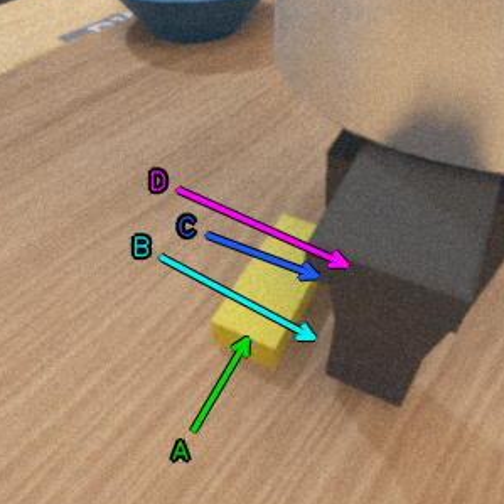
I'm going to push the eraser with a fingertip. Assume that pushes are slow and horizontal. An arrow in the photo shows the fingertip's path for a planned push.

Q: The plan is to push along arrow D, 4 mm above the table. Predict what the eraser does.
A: It slides, and turns clockwise by about 60° (seen from above).
